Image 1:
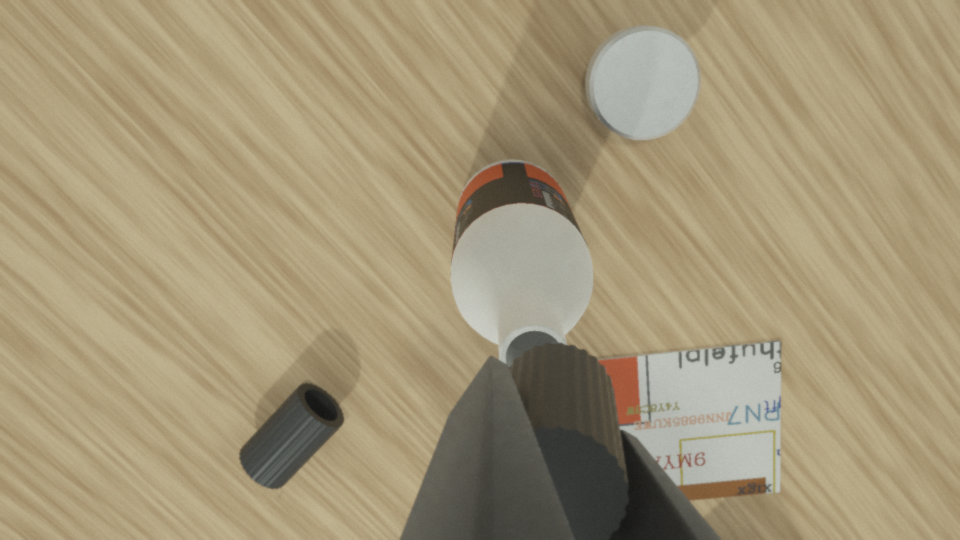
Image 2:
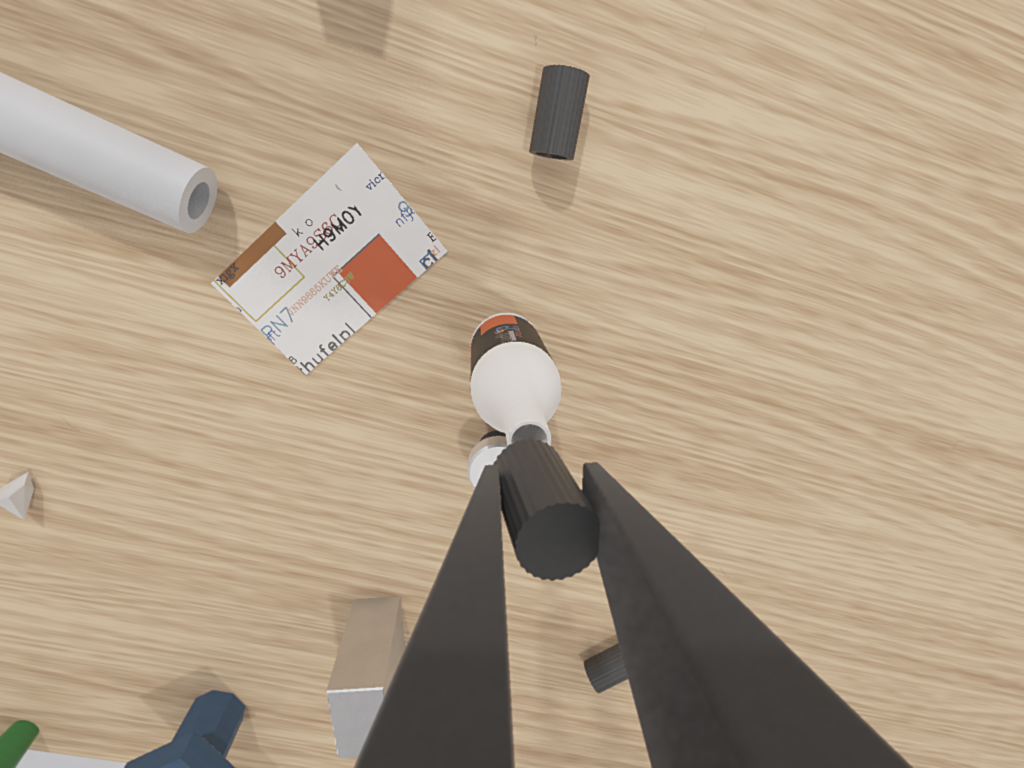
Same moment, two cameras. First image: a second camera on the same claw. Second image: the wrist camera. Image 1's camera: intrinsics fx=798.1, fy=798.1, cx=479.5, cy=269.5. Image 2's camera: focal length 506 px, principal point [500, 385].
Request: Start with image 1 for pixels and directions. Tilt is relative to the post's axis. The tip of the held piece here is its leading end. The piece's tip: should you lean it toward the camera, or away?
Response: toward
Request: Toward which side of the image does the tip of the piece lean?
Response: Right
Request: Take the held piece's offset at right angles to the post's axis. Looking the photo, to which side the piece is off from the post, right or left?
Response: Right
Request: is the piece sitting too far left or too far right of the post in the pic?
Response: too far right
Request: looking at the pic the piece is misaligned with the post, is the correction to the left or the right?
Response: to the left
